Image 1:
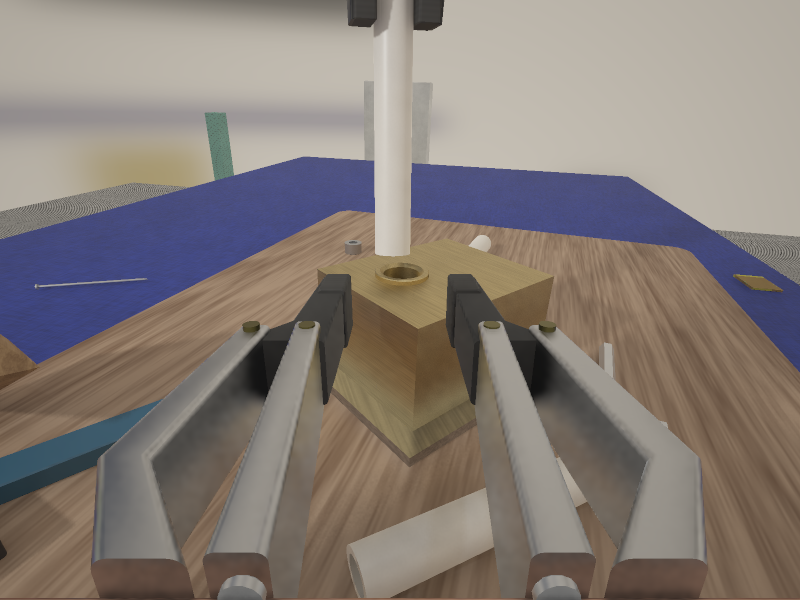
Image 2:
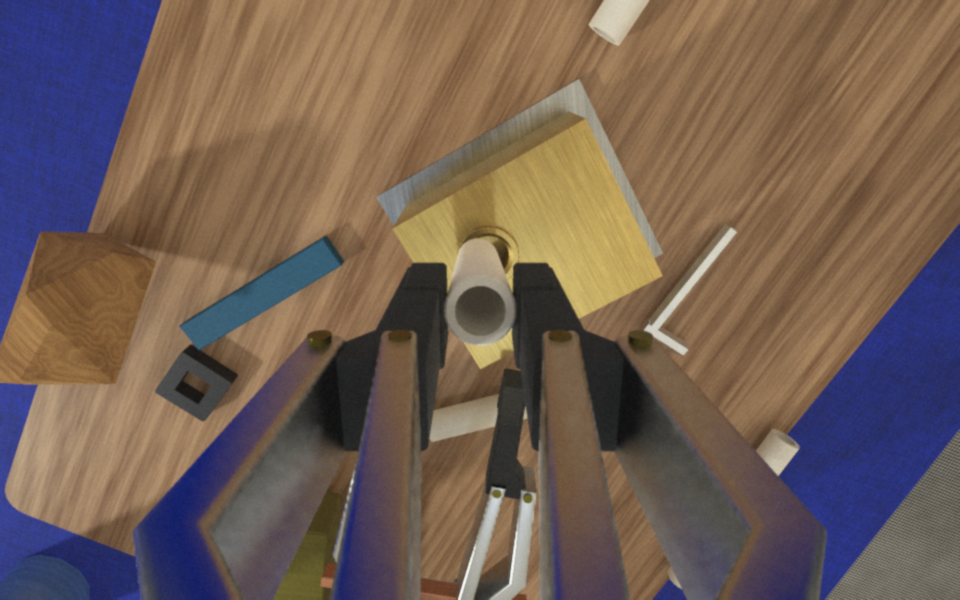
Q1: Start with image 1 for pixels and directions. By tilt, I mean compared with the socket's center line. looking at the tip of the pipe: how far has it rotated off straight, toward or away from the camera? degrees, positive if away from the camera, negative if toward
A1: -10°
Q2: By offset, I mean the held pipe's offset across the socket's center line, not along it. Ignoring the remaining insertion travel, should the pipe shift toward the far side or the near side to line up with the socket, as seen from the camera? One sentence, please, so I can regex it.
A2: It should shift toward the near side.
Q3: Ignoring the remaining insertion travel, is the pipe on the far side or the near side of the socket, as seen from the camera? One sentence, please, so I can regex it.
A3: It is on the far side.
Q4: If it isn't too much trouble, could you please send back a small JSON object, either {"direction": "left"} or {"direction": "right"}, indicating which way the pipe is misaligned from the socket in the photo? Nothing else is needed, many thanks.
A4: {"direction": "left"}
